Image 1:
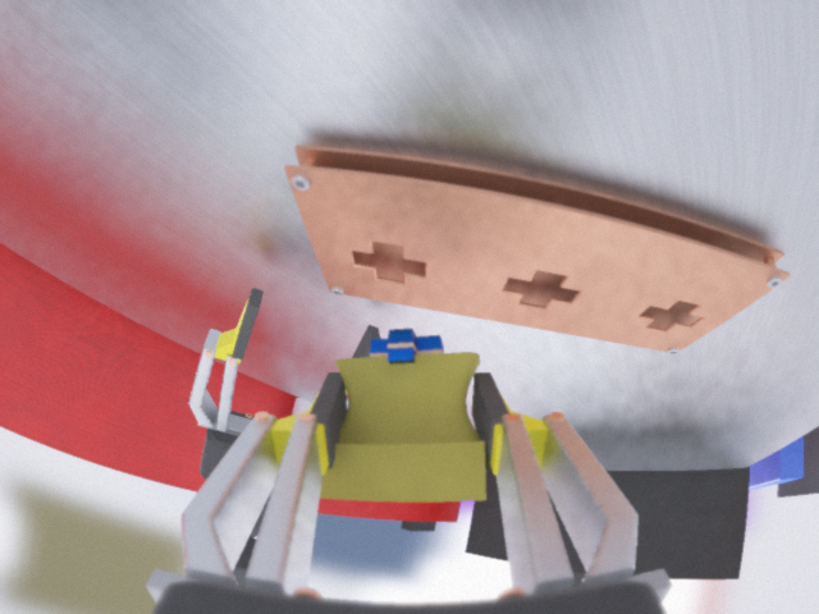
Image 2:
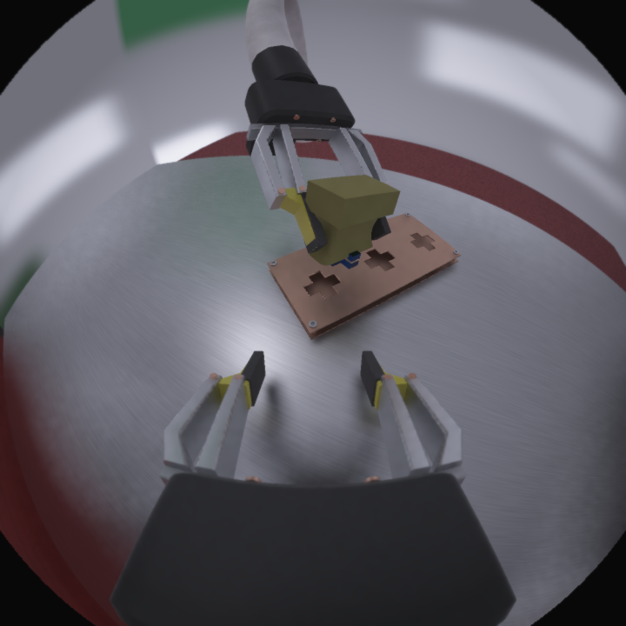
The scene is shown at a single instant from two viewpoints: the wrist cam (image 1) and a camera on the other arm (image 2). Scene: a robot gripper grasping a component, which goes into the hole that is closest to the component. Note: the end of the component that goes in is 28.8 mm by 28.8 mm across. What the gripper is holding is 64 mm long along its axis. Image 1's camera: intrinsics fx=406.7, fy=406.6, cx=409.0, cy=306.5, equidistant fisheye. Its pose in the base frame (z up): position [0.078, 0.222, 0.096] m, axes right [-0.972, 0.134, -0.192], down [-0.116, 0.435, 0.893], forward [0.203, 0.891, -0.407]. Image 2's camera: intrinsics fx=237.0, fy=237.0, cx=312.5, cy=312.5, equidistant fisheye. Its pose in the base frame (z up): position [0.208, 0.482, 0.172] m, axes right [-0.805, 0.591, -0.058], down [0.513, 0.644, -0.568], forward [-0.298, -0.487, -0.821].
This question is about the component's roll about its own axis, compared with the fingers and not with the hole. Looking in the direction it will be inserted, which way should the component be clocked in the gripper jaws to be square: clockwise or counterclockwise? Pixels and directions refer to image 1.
Clockwise
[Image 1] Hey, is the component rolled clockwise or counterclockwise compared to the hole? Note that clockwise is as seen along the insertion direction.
counterclockwise
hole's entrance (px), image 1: (388, 264)
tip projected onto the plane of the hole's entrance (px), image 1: (420, 277)
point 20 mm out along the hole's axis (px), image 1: (377, 306)
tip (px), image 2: (340, 258)
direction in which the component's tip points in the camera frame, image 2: [-0.11, 0.64, 0.76]
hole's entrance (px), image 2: (322, 284)
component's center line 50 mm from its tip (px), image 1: (407, 464)
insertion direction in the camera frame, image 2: [0.06, 0.57, 0.82]
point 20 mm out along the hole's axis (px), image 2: (321, 268)
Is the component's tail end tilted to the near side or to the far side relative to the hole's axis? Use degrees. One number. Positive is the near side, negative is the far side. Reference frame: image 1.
+2
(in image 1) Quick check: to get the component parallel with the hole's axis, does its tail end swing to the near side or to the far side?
far side
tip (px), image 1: (407, 340)
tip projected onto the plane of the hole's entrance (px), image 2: (339, 282)
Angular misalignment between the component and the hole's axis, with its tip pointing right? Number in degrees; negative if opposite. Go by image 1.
-11
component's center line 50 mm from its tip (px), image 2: (353, 202)
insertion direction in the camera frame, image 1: [0.19, -0.89, 0.41]
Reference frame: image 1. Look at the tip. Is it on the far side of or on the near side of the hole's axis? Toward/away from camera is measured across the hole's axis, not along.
far side
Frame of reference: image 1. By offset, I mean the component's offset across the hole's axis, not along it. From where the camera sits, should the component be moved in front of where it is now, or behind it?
in front
